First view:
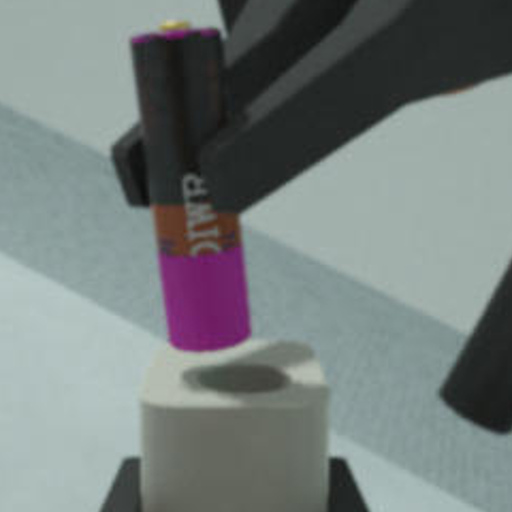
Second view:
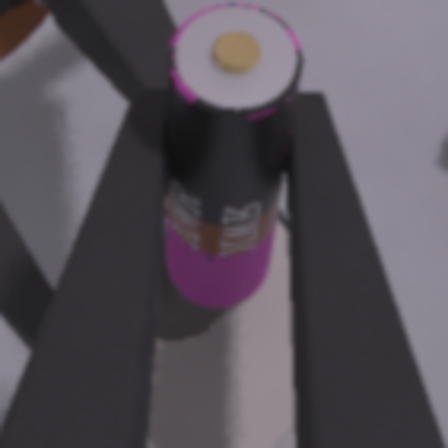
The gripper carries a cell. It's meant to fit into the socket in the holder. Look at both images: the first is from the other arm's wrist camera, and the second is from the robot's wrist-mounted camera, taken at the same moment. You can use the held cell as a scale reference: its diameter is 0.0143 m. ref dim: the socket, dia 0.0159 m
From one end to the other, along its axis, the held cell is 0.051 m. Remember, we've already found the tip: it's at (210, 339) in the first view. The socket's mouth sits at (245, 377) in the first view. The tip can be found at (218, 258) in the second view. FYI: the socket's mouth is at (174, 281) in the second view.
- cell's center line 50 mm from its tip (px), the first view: (175, 32)
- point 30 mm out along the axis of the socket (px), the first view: (246, 200)
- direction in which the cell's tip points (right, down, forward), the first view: [0.10, 0.95, 0.28]
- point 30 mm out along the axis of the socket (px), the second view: (166, 209)
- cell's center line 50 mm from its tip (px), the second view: (236, 55)
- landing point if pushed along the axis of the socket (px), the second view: (218, 271)
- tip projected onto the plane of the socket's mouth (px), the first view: (210, 373)

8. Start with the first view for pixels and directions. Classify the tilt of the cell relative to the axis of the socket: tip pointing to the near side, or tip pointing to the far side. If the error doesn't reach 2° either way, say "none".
far side

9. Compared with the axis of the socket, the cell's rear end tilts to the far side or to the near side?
near side

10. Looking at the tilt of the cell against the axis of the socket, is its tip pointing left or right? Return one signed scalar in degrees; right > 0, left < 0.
6

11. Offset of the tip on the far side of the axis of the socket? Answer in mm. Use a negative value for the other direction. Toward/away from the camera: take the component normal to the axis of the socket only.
2.4

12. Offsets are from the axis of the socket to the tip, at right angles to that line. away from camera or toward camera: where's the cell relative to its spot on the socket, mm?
away from camera, 2.4 mm

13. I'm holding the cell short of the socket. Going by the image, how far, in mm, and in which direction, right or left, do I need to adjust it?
5.9 mm, right

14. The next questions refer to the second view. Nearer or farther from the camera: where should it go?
nearer

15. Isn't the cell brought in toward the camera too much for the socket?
No
